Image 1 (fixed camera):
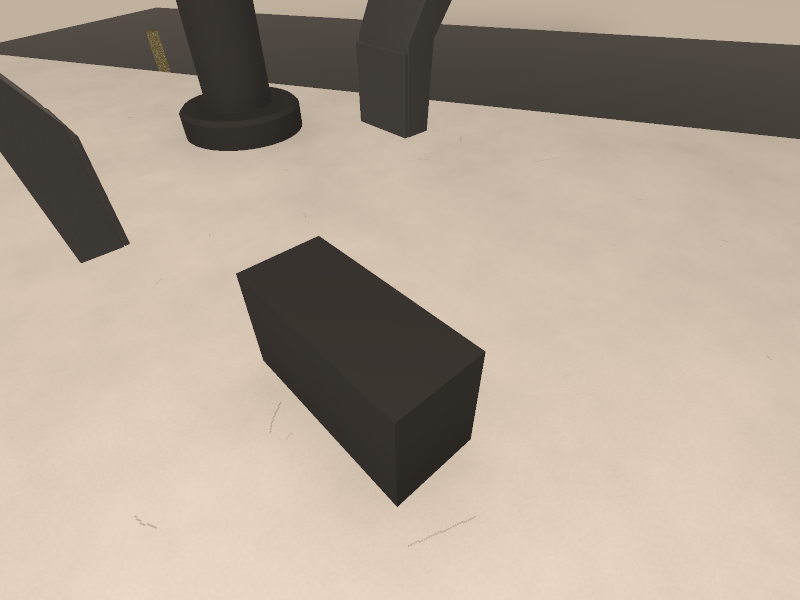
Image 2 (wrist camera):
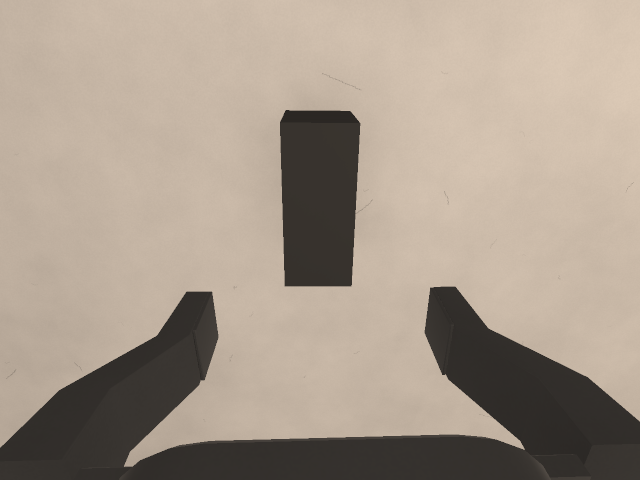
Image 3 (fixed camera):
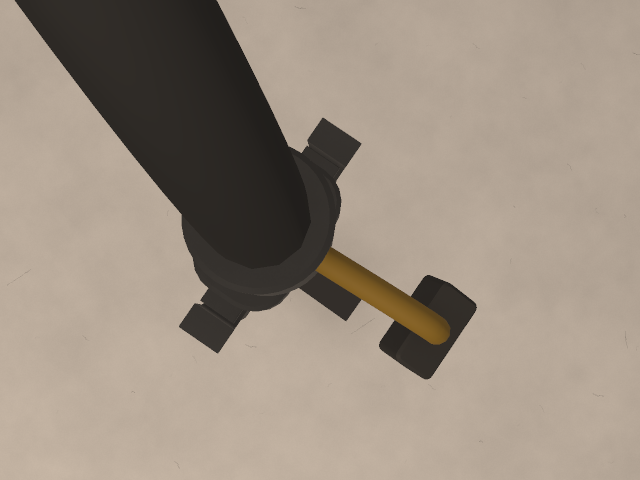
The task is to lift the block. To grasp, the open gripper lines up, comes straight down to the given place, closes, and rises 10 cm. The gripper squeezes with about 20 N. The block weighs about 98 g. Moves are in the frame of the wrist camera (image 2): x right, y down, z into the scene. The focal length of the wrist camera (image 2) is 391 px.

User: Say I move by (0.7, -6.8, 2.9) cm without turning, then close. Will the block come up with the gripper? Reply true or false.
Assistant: true
